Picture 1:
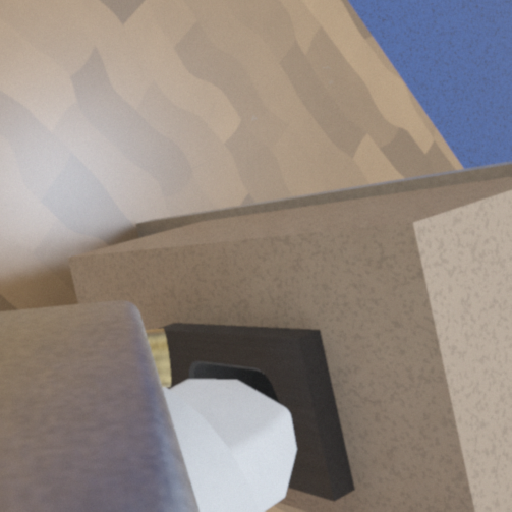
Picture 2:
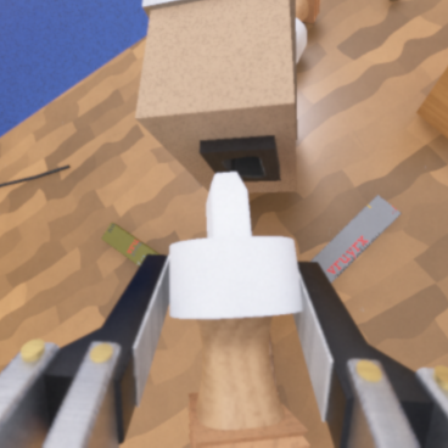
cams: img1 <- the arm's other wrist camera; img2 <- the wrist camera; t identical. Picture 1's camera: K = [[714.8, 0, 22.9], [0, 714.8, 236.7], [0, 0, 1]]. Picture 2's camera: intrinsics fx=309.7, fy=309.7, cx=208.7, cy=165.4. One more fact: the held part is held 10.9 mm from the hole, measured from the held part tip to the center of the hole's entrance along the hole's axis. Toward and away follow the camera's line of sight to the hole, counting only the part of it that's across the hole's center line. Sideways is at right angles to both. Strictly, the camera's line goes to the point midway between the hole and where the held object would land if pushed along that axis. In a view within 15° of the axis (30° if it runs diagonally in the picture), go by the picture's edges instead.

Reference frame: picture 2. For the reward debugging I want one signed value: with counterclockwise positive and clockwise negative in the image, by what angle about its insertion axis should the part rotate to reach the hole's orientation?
22°
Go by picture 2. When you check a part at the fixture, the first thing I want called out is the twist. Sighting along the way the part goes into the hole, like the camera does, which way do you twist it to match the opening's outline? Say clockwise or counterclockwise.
counterclockwise
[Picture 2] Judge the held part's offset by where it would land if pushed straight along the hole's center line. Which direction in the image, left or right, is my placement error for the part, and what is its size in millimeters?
Left, 8.6 mm
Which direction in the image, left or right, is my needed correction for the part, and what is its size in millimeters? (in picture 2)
Right, 8.6 mm
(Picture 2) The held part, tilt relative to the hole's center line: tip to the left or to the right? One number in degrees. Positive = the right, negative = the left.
-5
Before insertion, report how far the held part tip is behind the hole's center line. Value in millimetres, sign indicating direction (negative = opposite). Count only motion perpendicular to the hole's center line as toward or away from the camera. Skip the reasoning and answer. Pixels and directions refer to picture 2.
-18.0
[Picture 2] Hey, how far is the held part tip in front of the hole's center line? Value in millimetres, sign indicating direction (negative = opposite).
18.0
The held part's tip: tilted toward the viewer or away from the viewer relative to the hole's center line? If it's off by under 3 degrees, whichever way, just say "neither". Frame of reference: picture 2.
neither
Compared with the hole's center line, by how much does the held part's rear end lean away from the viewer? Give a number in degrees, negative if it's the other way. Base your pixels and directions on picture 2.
-1
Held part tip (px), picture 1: (260,412)
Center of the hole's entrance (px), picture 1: (233,404)
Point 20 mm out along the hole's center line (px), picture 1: (156,438)
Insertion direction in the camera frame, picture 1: [0.87, -0.21, 0.45]
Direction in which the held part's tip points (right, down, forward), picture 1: [0.84, -0.30, 0.45]
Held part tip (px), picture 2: (223,179)
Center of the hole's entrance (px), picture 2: (244,168)
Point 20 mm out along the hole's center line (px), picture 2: (244,212)
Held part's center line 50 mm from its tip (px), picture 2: (232,323)
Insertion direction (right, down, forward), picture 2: [0.05, -0.94, 0.34]
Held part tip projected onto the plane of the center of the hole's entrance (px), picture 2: (224,152)
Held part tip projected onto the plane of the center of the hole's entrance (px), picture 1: (303,392)
